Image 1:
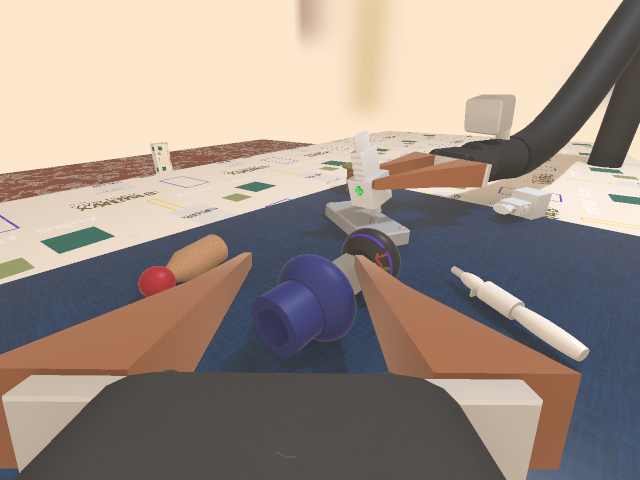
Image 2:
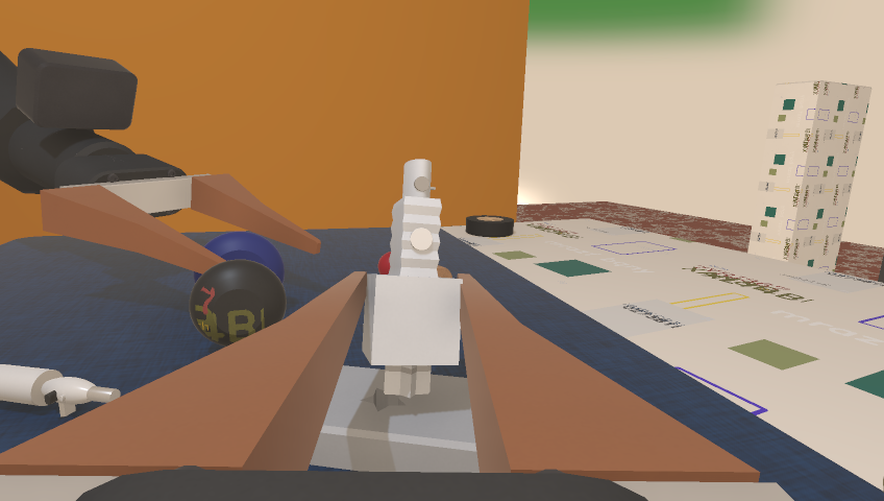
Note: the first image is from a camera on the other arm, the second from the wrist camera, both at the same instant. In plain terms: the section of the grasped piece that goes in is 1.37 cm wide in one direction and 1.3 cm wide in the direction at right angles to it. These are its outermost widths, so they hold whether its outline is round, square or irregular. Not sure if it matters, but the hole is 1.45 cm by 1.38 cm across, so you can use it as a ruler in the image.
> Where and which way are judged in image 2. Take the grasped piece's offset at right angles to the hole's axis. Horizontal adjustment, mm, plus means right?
-6.2 mm

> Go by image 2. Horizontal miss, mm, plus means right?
6.2 mm

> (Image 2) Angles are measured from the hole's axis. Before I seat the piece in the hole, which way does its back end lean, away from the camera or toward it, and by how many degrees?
Away from the camera, by 15 degrees.

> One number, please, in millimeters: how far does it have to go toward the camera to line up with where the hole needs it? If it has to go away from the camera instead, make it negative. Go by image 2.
-6.3 mm

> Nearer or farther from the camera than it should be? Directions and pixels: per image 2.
nearer

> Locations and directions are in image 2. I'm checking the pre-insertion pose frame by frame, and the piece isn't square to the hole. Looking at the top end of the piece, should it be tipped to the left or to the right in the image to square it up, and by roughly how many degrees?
To the left, about 3°
